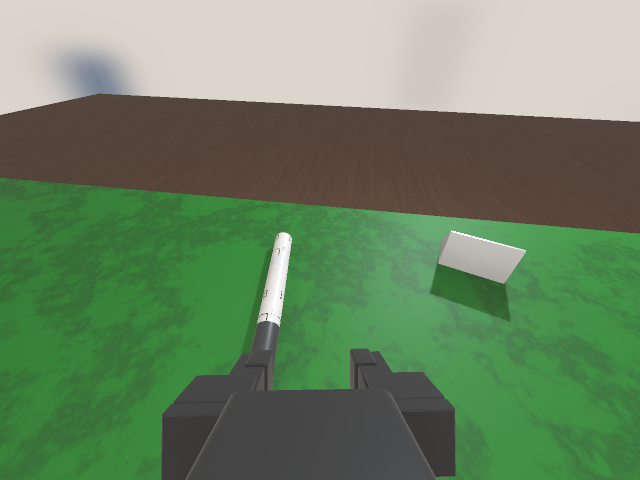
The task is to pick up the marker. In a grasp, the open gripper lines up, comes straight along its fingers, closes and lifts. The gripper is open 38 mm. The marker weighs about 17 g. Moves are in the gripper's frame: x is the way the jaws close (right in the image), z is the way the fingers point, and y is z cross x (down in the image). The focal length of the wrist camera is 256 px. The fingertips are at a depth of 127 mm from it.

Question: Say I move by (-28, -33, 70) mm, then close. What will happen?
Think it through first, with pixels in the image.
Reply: Open fingertips: (249, 281) and (299, 281)
Their height above the table: 20 mm
Way in: clear.
The fingers overlap it by 4 mm from their tips.
They meet a corner or a slope.
That's too steep for friction to hold.
Answer: It slips out of the fingers as they lift.

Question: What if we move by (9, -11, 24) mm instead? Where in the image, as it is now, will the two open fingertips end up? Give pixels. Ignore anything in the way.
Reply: (295, 331) and (359, 330)

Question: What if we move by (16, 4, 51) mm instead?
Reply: (306, 340) and (361, 339)
